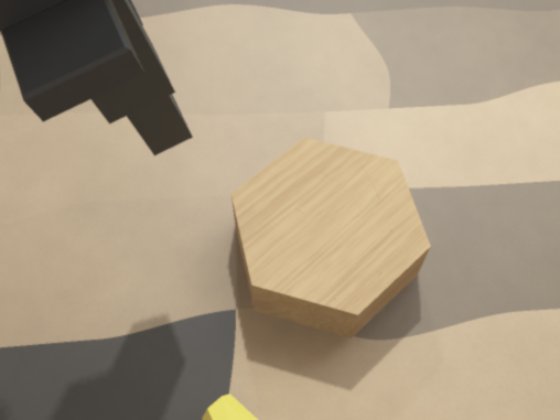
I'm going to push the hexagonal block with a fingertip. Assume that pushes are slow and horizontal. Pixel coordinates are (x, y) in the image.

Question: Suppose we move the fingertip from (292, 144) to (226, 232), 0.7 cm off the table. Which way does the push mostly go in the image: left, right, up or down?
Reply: down

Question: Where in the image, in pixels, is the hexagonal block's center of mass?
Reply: (326, 234)

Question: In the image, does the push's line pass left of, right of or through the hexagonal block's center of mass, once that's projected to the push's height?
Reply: Left of it

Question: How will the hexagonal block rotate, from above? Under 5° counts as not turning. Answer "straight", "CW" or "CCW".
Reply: CCW
